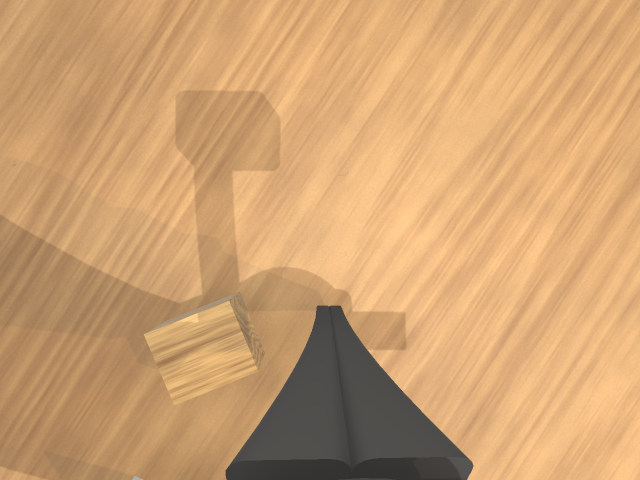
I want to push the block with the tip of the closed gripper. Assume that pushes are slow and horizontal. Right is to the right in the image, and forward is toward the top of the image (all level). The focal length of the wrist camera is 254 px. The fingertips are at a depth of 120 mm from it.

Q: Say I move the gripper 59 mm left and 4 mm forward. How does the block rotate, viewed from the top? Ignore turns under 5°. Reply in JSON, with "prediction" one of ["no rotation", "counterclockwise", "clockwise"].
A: {"prediction": "counterclockwise"}

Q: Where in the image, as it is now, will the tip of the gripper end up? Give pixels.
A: [200, 304]
